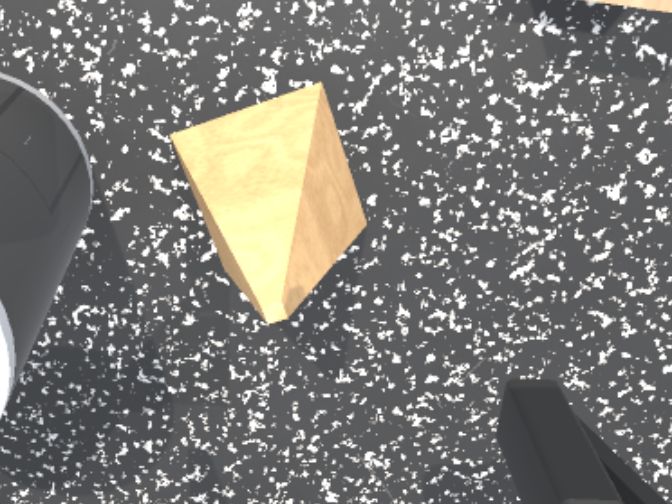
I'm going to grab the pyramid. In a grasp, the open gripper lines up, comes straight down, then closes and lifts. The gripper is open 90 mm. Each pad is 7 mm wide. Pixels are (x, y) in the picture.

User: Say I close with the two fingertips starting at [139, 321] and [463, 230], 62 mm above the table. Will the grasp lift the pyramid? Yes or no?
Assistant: Yes
